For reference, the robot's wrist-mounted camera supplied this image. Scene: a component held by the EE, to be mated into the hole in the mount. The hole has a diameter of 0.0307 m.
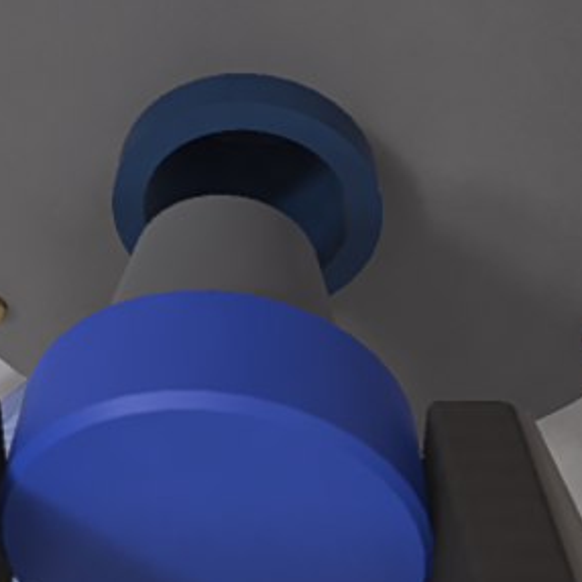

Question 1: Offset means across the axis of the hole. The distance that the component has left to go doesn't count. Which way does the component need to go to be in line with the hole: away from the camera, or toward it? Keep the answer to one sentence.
It needs to go away from the camera.
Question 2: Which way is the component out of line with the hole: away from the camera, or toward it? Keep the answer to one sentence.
It is out of line toward the camera.
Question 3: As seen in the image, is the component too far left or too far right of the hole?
Too far left
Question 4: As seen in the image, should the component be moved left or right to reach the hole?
Right
